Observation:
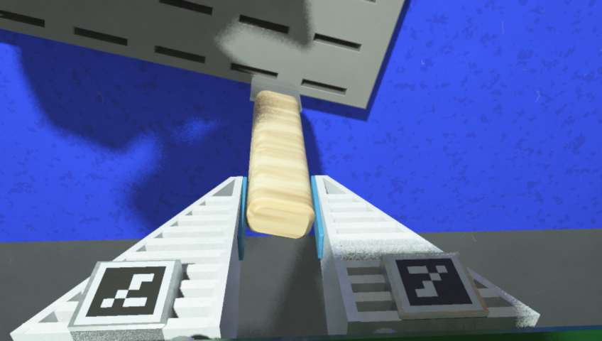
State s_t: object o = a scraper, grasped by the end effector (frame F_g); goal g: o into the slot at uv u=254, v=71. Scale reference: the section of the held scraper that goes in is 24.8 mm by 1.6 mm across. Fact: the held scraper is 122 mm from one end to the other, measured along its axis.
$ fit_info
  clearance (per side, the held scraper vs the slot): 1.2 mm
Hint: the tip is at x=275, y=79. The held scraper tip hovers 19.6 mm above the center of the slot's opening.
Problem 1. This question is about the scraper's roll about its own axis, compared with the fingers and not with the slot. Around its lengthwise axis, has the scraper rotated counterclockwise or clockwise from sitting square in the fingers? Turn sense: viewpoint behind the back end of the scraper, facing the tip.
Clockwise

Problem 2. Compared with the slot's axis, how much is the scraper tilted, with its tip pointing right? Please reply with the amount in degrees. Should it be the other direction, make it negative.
0

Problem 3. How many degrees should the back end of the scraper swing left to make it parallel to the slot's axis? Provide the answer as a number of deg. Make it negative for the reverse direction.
0

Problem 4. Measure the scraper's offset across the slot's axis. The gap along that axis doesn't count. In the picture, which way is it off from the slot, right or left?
right

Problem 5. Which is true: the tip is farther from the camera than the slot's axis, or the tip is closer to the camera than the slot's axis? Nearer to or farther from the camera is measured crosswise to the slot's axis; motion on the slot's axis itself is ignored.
Closer

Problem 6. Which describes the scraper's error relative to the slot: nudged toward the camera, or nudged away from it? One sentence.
It's nudged toward the camera.

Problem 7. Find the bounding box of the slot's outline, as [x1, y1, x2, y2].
[230, 62, 278, 80]

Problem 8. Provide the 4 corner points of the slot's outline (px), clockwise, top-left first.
x=231, y=62, x=278, y=73, x=276, y=80, x=230, y=69

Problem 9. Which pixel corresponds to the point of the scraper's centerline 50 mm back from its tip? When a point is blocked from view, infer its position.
x=276, y=119

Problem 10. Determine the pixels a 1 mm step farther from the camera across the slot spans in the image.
1.7

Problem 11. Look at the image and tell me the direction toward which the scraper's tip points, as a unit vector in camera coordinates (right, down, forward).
[-0.06, -0.52, 0.85]

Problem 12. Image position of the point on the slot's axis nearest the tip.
x=253, y=83

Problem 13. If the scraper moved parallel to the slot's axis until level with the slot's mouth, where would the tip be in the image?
x=274, y=67

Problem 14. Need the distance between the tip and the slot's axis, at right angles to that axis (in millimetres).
12 mm
